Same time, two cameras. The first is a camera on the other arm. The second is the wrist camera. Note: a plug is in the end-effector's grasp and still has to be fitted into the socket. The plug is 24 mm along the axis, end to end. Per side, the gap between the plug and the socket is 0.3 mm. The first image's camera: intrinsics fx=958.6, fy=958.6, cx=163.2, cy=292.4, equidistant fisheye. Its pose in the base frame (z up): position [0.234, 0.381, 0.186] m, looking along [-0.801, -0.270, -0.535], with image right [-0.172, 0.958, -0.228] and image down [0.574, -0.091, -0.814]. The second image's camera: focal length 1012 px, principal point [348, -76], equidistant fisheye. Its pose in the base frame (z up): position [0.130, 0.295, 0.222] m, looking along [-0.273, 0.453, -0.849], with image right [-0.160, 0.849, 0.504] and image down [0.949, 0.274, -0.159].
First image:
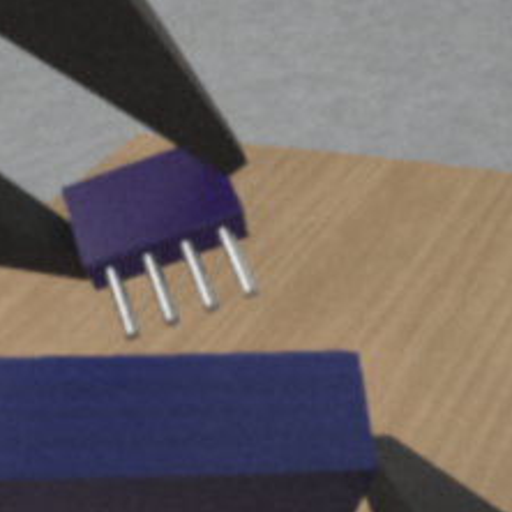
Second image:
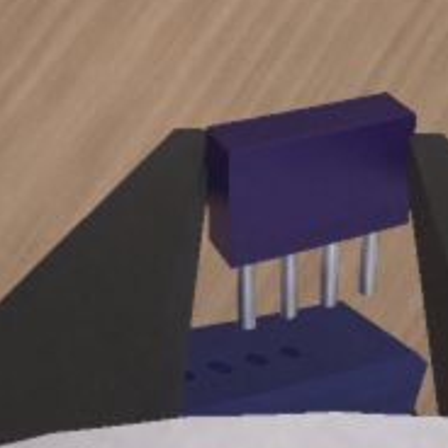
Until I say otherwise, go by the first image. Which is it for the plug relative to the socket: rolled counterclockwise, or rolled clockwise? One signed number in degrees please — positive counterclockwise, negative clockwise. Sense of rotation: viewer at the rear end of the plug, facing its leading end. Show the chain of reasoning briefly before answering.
Across its leading end, its midline runs from [126, 338] to [258, 291]
Matched to the socket, that would run from [124, 330] to [258, 299]
So it's rolled about 12° clockwise
So: -12

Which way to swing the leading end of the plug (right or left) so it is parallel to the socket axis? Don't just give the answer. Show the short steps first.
Leading end at [192, 315]
20 mm back along its center line: [147, 196]
If it were straight, that would be at [184, 192]
The difference has a component of 37.1 px left
At about 7.47 px/mm, that's 37.1 / 7.47 = 5.0 mm
Its rear end leans asin(5.0 / 20) = 14° that way, so its leading end points right
So: Left

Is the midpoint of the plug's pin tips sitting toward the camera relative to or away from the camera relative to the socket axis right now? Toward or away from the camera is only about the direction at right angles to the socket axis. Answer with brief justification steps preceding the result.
The first image: leading end at [192, 315], socket at [142, 382]
The second image: leading end at [308, 307], socket at [238, 361]
Let g be the gap along the axis, d the offset away from the first image's camera, and s the offset to the right in the first image
s ≈ 6.3 mm
In the first image it looks 8.1 mm out along the axis: 0.86 g - 0.51 d + 0.02 s = 8.1
In the second image it looks 7.9 mm out along the axis: 0.86 g + 0.39 d + 0.33 s = 7.9
Solving: g = 7.9 mm, d = -2.4 mm
So: Toward

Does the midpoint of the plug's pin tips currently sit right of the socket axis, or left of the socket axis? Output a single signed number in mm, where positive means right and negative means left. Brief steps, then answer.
Leading end at [192, 315], socket at [142, 382]
Gap along the axis ≈ 7.8 mm
Pushed straight in, it lands at [195, 370]
Its miss has a component of 53.4 px right
Scale that way ≈ 8.48 px/mm
Offset = 53.4 / 8.48 = 6.3 mm
So: +6.3

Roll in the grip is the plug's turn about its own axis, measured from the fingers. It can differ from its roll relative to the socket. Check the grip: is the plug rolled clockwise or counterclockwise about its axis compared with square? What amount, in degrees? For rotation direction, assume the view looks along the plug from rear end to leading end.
Counterclockwise, 27°

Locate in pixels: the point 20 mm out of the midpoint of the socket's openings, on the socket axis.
[139, 251]

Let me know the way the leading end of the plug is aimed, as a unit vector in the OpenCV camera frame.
[0.28, 0.78, -0.57]

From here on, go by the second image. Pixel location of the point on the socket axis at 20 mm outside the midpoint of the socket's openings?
[273, 207]

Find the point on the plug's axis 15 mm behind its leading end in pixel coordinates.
[311, 196]

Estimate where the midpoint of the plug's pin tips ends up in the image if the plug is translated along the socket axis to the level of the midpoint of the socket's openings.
[294, 363]

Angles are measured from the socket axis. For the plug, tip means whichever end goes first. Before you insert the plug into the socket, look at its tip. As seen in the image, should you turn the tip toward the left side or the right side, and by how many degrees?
The left side, 10 degrees
